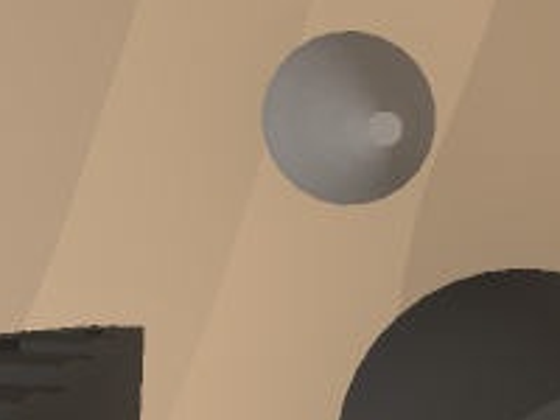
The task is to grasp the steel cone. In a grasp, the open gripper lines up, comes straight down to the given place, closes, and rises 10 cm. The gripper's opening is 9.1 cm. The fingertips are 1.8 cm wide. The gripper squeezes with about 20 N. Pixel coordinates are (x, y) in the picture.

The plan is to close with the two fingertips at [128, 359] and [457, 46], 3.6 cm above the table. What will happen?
It's held firmly, and lifts cleanly.
